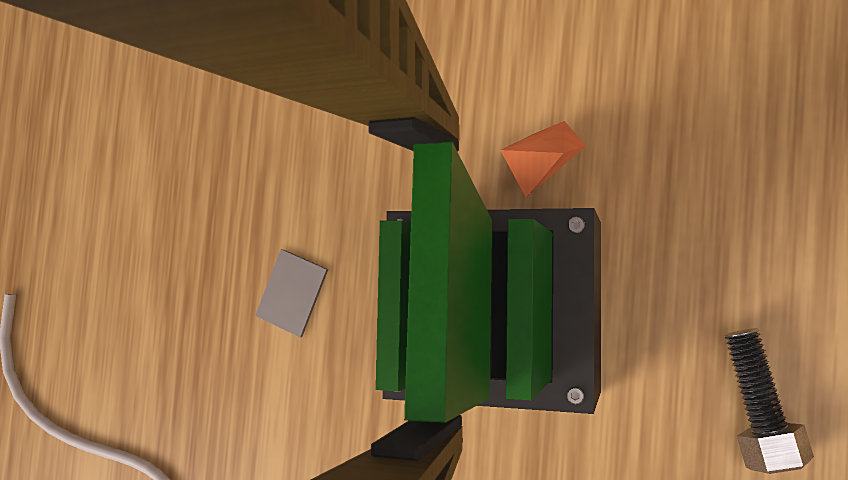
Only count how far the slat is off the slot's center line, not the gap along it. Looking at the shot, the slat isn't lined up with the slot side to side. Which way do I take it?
Left

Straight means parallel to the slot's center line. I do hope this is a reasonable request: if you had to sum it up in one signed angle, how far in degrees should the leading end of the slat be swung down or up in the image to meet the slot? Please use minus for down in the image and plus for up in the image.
+5.4°

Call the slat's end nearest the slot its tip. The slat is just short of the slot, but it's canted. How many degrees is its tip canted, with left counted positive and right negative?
+5.6°
